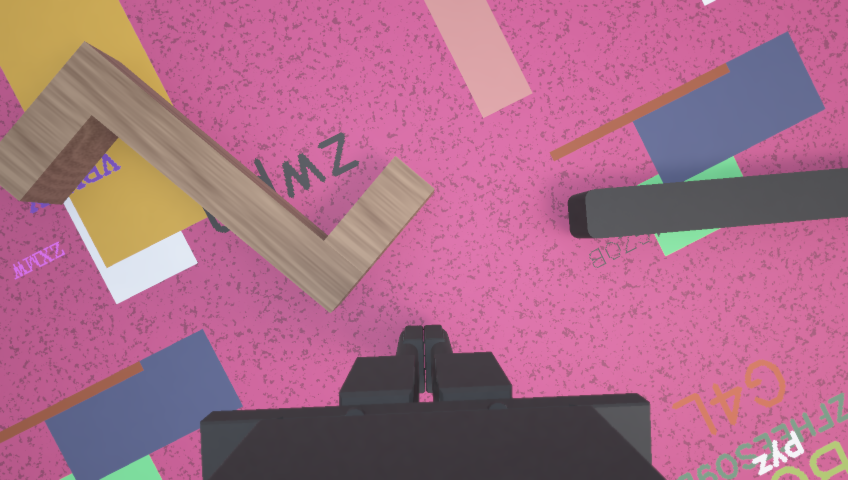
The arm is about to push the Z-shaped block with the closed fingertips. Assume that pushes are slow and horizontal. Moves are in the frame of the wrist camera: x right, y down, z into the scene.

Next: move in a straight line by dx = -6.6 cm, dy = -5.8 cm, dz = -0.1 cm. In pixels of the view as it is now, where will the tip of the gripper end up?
(280, 223)

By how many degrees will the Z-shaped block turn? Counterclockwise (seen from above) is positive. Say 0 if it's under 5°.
0
